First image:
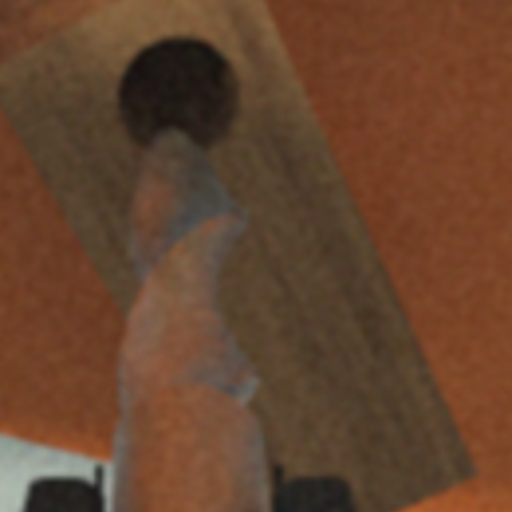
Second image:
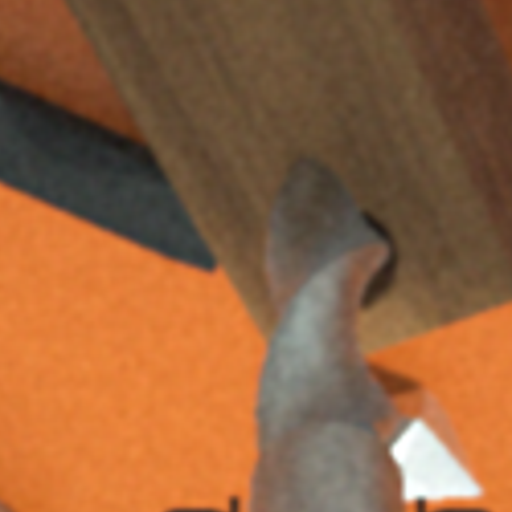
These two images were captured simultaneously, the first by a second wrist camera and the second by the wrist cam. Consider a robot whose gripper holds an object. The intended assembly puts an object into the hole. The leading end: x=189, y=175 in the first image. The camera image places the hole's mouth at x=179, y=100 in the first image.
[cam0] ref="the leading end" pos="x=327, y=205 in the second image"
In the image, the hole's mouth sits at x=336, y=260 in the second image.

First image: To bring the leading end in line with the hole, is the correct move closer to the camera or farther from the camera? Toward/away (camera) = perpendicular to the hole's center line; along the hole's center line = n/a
Closer
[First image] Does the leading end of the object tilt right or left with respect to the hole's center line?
Right
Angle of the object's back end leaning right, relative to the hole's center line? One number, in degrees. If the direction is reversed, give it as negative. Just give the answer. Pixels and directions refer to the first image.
-7
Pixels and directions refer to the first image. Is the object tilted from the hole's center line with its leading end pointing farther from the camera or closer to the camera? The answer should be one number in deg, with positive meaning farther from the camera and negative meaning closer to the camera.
-1
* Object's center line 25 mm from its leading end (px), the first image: x=189, y=289
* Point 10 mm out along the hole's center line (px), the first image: x=190, y=134
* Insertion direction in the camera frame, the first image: [-0.11, -0.59, 0.80]
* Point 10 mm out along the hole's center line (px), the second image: x=326, y=309
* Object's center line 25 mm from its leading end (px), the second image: x=327, y=323
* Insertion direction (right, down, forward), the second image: [0.11, -0.67, 0.73]
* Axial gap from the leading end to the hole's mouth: 2 mm
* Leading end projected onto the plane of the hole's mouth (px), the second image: x=329, y=196
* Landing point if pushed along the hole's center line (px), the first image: x=186, y=168
